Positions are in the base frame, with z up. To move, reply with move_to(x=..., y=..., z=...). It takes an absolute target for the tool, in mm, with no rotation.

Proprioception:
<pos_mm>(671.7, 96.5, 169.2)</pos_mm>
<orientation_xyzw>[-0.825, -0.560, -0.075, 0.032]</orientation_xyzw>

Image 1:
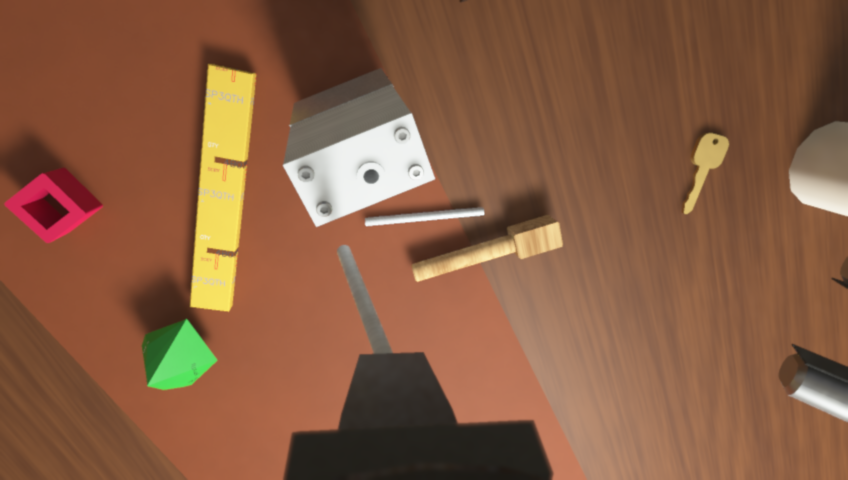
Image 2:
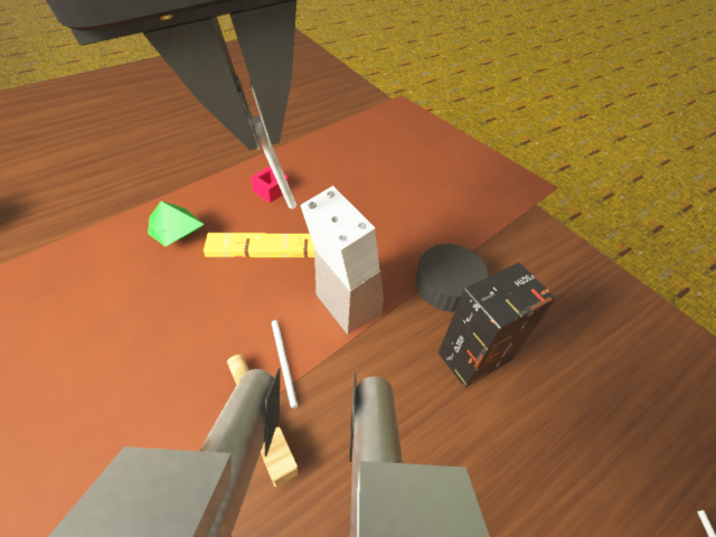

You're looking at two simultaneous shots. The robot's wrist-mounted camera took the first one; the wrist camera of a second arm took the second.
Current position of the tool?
(671.7, 96.5, 169.2)
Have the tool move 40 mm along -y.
move_to(x=671.7, y=56.5, z=169.2)
